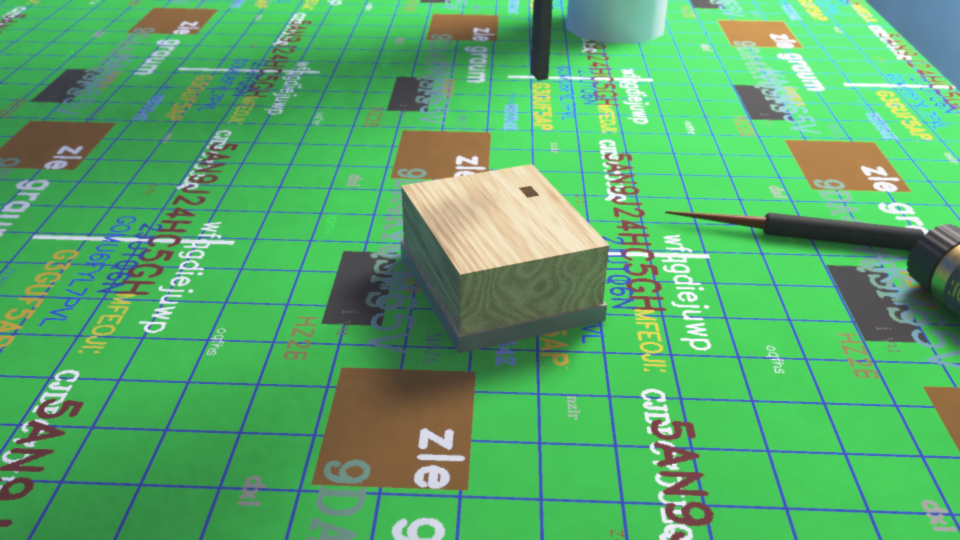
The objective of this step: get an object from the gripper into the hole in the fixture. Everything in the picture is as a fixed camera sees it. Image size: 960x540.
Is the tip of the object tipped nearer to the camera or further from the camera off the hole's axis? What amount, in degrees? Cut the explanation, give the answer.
3.8° further
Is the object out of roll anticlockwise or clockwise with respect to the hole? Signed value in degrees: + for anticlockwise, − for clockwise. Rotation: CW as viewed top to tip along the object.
0.0
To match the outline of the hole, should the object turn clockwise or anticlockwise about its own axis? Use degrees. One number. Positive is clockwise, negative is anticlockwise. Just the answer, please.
0.0
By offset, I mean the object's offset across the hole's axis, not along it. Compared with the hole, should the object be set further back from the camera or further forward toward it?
Further forward
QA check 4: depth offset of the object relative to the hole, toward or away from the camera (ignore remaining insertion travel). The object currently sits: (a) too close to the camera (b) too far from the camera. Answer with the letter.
b
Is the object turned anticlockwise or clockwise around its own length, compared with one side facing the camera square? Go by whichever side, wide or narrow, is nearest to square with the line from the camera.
Anticlockwise
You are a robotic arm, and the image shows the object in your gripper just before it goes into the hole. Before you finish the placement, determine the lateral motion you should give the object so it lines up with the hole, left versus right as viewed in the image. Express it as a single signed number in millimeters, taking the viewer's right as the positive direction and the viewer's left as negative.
-1.9 mm
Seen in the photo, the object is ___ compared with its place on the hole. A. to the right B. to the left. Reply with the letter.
A
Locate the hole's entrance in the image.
(529, 191)
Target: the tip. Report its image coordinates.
(539, 76)
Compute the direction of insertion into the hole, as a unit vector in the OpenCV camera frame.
[-0.01, 0.84, 0.54]
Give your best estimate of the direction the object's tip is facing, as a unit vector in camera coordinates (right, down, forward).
[-0.01, 0.80, 0.60]
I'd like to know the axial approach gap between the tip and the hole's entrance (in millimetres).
38.2
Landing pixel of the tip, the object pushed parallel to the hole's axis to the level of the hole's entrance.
(534, 165)
